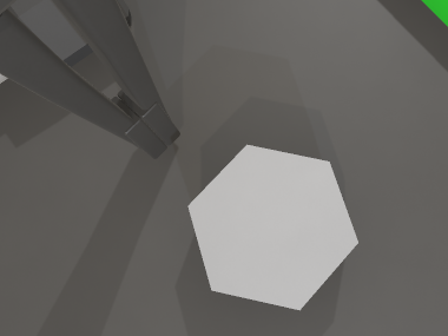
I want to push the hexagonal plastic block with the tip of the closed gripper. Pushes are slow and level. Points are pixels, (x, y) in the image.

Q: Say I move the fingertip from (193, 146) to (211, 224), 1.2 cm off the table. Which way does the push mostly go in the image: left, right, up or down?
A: down

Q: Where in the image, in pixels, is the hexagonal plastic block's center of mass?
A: (273, 227)

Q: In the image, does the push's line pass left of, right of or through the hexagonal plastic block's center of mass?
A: Left of it

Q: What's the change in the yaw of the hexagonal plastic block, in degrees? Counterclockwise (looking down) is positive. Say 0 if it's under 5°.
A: 17
